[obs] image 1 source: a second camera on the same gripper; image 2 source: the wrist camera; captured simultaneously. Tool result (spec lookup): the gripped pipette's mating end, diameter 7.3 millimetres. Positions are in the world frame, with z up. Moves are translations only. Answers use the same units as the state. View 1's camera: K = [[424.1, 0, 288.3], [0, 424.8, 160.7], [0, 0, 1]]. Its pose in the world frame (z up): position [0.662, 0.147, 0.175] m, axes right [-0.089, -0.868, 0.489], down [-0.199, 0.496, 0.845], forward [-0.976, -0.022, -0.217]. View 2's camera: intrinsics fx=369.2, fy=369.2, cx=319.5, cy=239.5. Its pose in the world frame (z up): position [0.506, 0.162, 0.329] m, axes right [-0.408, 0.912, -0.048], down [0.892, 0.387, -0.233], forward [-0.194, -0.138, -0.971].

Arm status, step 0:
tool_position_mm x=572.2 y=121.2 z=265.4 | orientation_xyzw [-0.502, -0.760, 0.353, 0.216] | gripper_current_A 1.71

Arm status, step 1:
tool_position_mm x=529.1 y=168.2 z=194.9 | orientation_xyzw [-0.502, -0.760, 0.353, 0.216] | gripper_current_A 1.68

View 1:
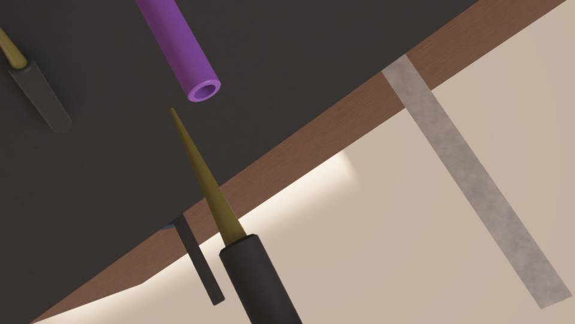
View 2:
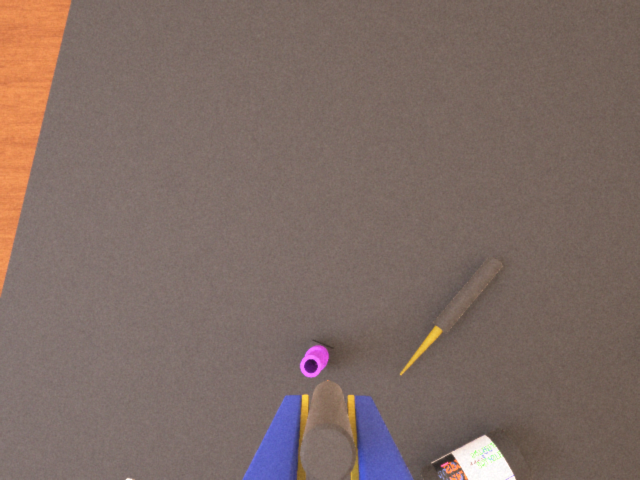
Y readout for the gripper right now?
168.2

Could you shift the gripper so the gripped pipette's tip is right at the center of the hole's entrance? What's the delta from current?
x=-3.2 y=-12.0 z=-1.0
